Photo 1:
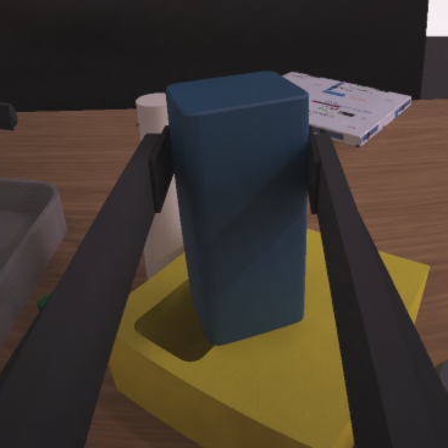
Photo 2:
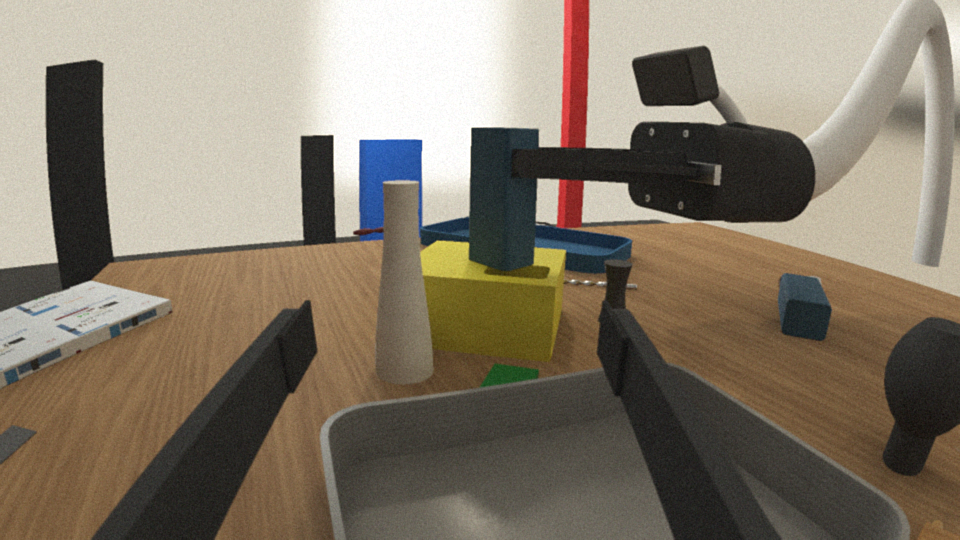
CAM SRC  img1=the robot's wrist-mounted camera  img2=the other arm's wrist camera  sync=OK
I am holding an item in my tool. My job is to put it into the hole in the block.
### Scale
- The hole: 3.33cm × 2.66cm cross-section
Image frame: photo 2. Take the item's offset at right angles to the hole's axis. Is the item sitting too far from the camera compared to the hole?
Yes

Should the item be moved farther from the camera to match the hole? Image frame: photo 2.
No

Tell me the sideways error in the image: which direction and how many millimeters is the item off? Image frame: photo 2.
Left, 9.3 mm

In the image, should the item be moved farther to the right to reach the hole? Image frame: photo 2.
Yes
